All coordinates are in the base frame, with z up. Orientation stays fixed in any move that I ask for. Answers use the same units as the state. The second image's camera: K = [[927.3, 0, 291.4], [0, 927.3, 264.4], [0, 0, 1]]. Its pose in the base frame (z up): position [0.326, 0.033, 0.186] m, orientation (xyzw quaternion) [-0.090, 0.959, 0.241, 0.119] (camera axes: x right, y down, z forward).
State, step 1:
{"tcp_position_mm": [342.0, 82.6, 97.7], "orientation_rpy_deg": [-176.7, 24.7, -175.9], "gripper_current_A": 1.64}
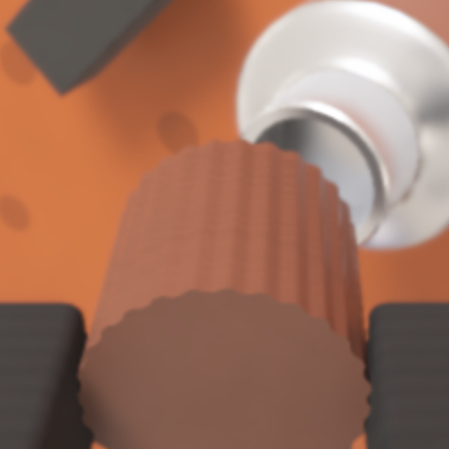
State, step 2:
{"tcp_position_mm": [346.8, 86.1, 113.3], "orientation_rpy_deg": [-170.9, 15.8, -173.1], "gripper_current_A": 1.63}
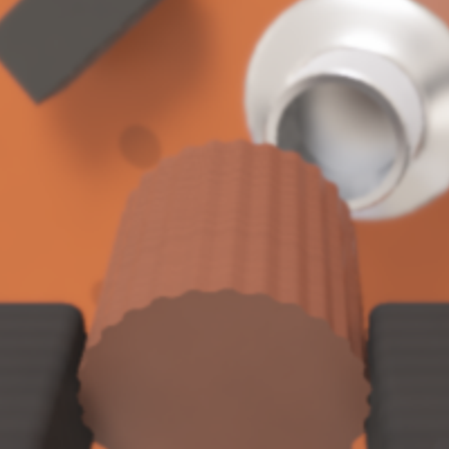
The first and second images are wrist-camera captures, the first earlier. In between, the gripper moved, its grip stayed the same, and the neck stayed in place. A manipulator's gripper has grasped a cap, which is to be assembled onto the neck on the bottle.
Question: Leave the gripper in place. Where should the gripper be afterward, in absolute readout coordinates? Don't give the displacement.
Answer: [346.8, 86.1, 113.3]
